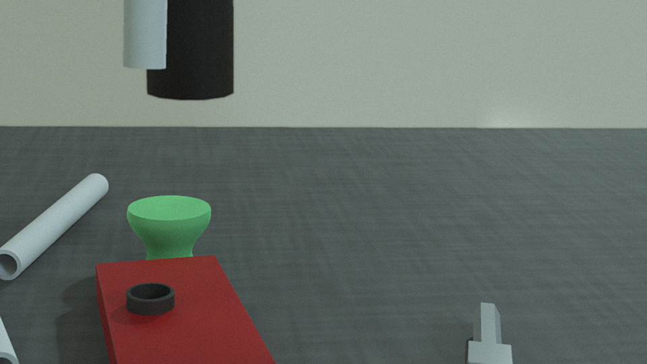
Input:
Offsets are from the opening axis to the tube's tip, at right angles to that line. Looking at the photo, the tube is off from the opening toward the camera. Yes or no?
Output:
Yes

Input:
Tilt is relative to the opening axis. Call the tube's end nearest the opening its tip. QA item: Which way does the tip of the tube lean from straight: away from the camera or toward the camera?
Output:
The tip leans 3° toward the camera.

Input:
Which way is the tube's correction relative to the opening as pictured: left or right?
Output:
Right

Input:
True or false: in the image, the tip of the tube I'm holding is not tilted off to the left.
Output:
False

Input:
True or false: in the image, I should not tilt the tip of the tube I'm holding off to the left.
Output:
True

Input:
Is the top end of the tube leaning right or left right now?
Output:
Right
